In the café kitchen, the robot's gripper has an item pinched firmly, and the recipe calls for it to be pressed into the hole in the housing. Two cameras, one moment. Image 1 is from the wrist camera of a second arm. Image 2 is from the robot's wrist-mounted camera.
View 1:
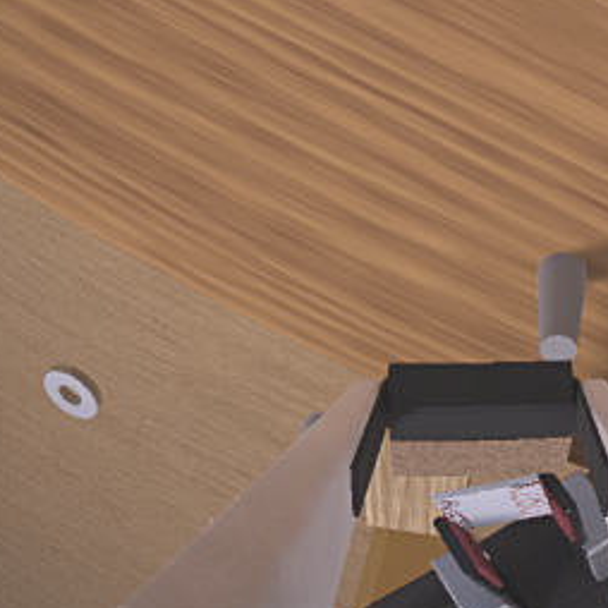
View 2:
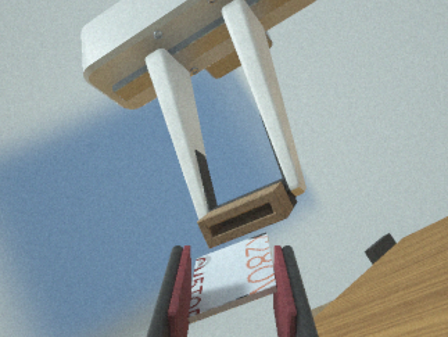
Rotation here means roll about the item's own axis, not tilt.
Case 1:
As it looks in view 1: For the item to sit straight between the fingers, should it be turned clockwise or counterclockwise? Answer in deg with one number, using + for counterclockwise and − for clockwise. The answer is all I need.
+22
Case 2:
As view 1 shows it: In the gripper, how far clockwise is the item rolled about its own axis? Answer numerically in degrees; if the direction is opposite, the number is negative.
+22
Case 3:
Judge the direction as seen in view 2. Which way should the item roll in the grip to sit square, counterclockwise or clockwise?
Clockwise
